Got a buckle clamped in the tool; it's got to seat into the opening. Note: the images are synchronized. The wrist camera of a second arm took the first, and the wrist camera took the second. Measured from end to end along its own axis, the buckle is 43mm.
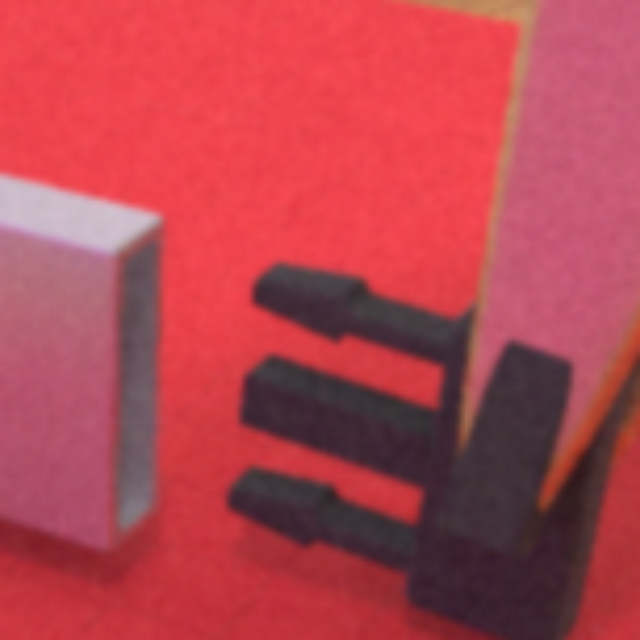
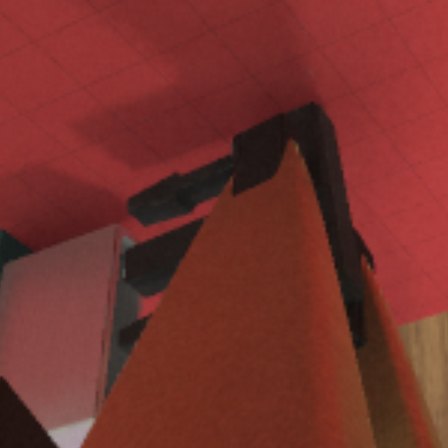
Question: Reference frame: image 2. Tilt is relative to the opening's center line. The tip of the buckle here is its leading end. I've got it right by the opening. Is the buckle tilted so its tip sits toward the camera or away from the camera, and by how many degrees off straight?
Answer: Tip toward the camera, 2.0°
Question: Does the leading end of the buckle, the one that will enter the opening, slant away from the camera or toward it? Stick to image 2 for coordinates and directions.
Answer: toward
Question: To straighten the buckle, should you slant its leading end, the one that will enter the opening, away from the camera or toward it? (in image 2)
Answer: away
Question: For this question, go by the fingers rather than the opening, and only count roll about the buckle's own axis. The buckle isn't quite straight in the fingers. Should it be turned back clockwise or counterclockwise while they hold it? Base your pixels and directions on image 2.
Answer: It should be turned back clockwise, 21.3 degrees.
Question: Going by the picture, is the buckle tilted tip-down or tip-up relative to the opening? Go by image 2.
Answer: tip-down
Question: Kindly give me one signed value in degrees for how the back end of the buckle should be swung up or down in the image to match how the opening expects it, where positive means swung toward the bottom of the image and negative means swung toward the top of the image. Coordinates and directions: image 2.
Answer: +3.0°
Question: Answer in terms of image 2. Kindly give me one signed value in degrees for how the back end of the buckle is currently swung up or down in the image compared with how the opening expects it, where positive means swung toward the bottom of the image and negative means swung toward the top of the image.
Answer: -3.0°
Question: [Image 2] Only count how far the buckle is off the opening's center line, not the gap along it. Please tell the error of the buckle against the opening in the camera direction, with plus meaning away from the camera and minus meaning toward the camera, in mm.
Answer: -7.8 mm
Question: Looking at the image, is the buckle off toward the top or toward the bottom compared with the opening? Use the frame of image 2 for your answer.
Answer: It's off toward the top of the image.
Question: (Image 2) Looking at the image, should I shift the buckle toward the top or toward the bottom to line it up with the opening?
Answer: Shift it toward the bottom of the image.
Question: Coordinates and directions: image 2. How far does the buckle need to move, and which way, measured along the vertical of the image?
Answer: 8.0 mm toward the bottom
